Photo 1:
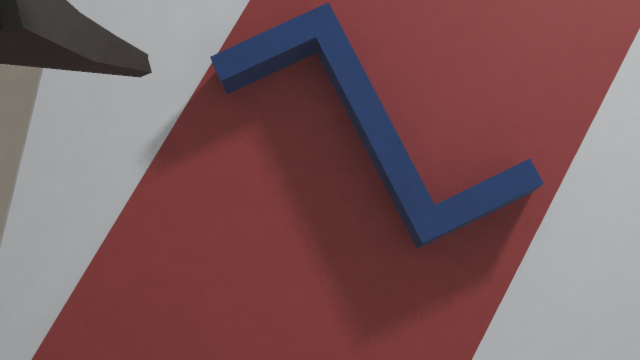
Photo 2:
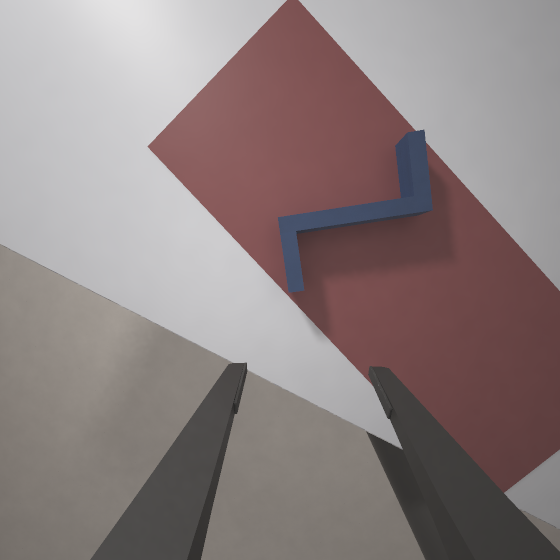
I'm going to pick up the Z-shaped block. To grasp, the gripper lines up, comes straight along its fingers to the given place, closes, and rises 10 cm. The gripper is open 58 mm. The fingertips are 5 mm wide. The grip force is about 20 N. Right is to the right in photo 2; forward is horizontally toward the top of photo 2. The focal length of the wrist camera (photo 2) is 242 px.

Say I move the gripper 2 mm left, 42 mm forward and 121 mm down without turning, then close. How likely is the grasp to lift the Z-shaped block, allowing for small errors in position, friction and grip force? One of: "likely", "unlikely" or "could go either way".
could go either way
